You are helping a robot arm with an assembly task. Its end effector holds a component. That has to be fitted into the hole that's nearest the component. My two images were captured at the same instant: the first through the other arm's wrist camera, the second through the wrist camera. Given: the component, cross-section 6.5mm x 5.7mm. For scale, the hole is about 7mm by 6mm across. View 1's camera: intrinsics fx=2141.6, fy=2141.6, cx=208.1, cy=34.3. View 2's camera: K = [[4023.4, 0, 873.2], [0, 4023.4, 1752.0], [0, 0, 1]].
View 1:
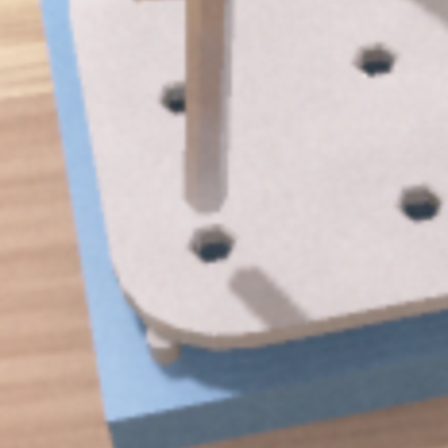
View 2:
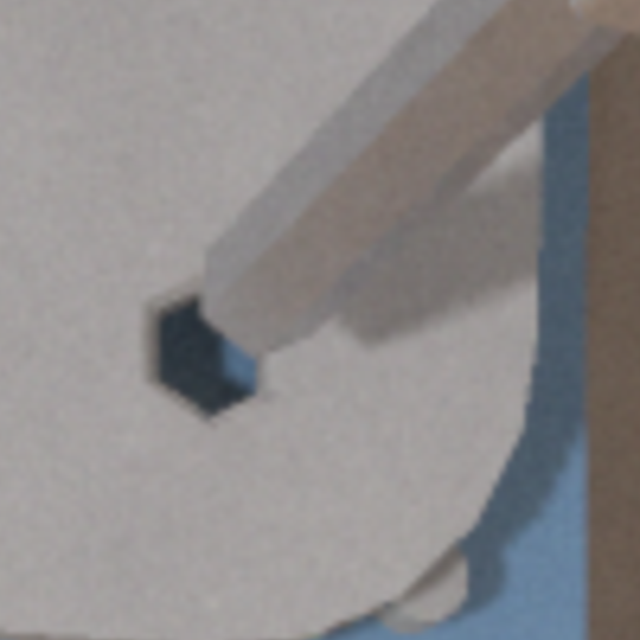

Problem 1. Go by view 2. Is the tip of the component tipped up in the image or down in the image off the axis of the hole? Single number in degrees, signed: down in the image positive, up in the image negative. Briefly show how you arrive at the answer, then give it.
Tip at [253, 298]
30 mm back along its center line: [473, 75]
If it were straight, that would be at [391, 128]
The difference has a component of 65.5 px up in the image
At about 23.29 px/mm, that's 65.5 / 23.29 = 2.8 mm
Its top leans asin(2.8 / 30) = 5° that way, so its tip points down in the image
=> 5

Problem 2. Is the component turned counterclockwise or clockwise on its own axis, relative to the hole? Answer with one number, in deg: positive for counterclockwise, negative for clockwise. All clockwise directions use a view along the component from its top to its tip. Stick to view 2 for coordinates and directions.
-3

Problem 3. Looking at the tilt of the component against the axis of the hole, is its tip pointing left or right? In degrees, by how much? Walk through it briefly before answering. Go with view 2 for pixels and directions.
Tip at [253, 298]
30 mm back along its center line: [473, 75]
If it were straight, that would be at [391, 128]
The difference has a component of 85.6 px right
At about 22.12 px/mm, that's 85.6 / 22.12 = 3.9 mm
Its top leans asin(3.9 / 30) = 7° that way, so its tip points left
=> Left, 7 deg

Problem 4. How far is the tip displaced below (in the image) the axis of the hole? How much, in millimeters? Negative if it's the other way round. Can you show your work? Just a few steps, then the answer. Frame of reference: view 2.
Tip at [253, 298], hole at [213, 347]
Gap along the axis ≈ 10.6 mm
Pushed straight in, it lands at [213, 348]
Its miss has a component of 0.3 px down in the image
Scale that way ≈ 19.17 px/mm
Offset = 0.3 / 19.17 = 0.0 mm
=> 0.0

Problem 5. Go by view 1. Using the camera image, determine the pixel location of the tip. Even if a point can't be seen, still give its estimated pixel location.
[205, 199]

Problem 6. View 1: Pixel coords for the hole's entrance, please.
[212, 243]

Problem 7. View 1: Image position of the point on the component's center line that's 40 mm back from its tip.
[209, 35]

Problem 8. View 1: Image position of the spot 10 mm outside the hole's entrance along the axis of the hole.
[206, 202]

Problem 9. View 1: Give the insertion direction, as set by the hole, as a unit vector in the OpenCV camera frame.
[0.10, 0.70, 0.71]

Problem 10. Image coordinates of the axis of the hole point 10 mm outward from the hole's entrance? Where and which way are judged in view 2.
[251, 301]

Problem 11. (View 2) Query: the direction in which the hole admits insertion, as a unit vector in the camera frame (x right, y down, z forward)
[-0.35, -0.09, 0.93]

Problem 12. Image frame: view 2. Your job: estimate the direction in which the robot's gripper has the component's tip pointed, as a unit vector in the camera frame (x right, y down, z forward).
[-0.46, 0.01, 0.89]

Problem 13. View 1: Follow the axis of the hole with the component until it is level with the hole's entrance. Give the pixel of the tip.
[212, 243]

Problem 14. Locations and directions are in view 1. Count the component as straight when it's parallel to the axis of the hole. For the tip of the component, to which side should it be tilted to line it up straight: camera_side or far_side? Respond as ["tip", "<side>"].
["tip", "camera_side"]

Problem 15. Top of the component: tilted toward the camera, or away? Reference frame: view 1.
Toward
